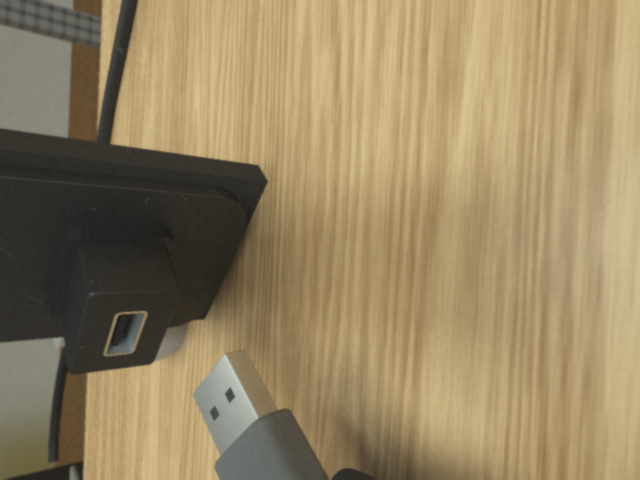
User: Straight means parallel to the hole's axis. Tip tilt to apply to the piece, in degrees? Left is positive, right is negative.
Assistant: -7°
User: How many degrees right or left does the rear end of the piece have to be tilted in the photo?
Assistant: 7° left.
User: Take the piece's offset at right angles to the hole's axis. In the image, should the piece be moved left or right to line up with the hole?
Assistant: Left
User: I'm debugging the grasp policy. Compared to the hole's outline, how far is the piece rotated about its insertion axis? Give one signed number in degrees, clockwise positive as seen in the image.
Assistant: 9°
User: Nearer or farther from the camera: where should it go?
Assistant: farther
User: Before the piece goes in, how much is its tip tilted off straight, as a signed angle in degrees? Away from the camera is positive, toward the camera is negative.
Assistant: -7°
